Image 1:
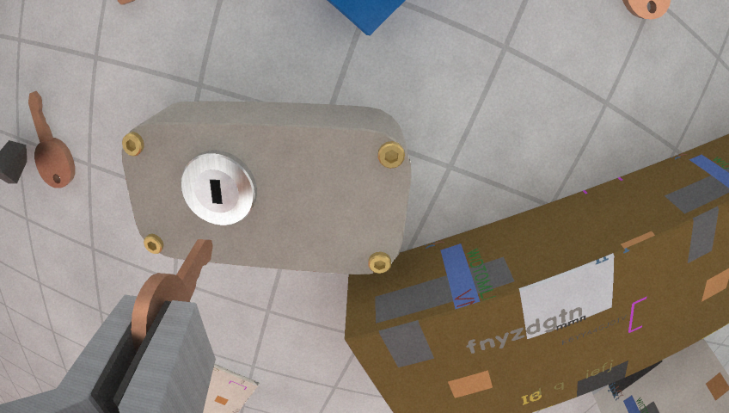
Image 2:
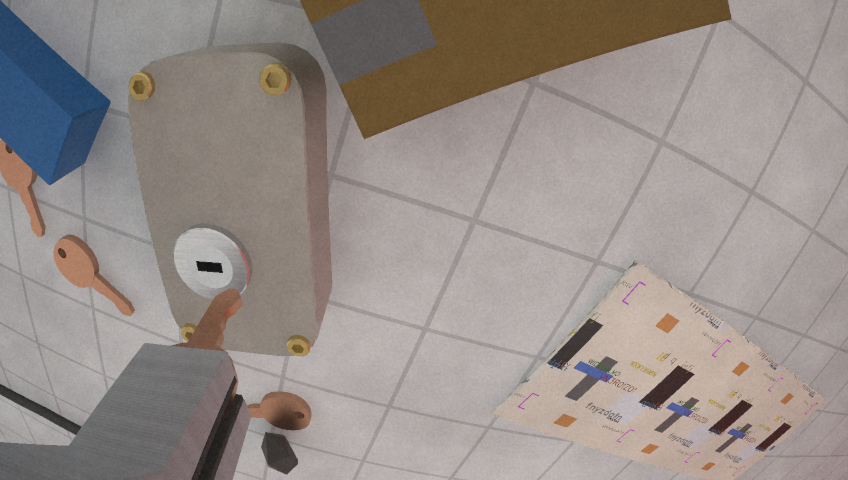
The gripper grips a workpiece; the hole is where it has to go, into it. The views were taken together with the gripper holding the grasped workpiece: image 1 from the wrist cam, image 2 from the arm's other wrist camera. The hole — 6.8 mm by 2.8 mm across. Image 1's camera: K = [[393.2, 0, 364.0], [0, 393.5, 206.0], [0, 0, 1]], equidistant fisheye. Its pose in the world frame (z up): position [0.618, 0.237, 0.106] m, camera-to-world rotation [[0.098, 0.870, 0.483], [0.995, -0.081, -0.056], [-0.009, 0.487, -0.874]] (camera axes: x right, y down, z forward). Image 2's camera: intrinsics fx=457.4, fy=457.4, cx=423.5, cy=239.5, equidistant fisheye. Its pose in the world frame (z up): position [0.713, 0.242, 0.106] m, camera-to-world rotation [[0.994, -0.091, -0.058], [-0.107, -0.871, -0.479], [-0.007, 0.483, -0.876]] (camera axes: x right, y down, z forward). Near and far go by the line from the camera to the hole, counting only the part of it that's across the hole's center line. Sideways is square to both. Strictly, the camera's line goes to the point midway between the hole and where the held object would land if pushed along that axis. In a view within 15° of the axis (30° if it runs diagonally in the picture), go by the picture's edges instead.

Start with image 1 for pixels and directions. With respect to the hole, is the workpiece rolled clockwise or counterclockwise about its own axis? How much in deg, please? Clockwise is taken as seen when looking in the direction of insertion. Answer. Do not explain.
Counterclockwise, 3°
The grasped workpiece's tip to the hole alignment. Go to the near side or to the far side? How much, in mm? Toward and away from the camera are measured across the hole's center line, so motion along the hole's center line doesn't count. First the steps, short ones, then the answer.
Image 1: tip at (208, 242), hole at (216, 191)
Image 2: tip at (234, 292), hole at (209, 266)
Let g be the gap along the axis, d the offset away from image 1's camera, and s the offset to the right in image 1
s ≈ 5.3 mm
In image 1 it looks 11.3 mm out along the axis: 0.56 g + 0.82 d - 0.04 s = 11.3
In image 2 it looks 1.2 mm out along the axis: 0.66 g - 0.07 d - 0.75 s = 1.2
Solving: g = 8.7 mm, d = 8.1 mm
So: Near side, 8.1 mm
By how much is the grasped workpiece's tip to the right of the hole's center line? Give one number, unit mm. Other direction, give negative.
5.3
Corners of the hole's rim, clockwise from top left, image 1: (209, 179), (219, 179), (222, 204), (212, 203)
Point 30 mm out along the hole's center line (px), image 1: (166, 264)
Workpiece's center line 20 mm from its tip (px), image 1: (178, 297)
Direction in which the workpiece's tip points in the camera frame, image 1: [0.01, -0.49, 0.87]
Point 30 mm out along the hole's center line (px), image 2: (151, 352)
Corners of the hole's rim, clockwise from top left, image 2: (195, 260), (221, 262), (223, 273), (198, 270)
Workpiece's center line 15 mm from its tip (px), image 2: (208, 337)
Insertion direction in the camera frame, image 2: [0.01, -0.48, 0.88]
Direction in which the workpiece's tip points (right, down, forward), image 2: [0.00, -0.48, 0.88]
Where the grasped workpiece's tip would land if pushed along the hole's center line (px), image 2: (246, 271)
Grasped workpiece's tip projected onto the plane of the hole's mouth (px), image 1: (219, 224)
